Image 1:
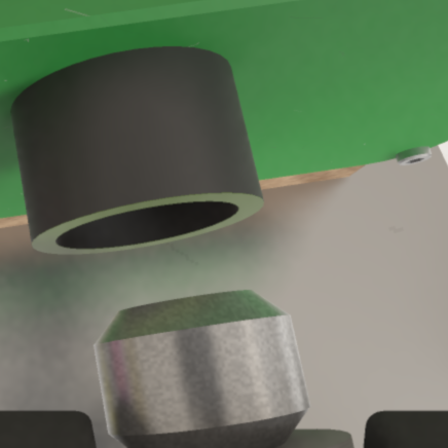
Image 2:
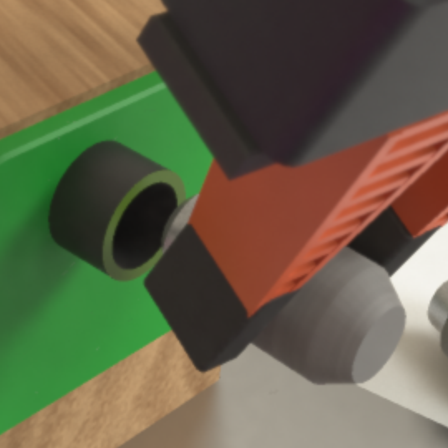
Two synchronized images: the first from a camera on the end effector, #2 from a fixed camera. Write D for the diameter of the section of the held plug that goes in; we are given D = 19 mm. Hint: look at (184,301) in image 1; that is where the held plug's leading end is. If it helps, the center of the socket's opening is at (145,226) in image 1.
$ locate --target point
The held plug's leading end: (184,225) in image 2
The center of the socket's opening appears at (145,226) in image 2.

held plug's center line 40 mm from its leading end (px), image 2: (347,325)
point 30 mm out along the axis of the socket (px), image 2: (261,293)
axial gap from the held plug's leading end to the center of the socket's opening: 8.7 mm
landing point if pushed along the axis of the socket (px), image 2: (151,206)
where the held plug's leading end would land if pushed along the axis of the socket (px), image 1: (166,216)
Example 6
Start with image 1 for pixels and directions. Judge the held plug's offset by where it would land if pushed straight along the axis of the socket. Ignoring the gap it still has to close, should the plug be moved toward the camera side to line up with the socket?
No
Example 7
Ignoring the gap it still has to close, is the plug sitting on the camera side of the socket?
Yes
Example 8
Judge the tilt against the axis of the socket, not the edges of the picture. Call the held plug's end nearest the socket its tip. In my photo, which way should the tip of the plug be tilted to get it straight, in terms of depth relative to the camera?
Away from the camera
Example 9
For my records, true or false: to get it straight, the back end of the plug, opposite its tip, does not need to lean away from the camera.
True
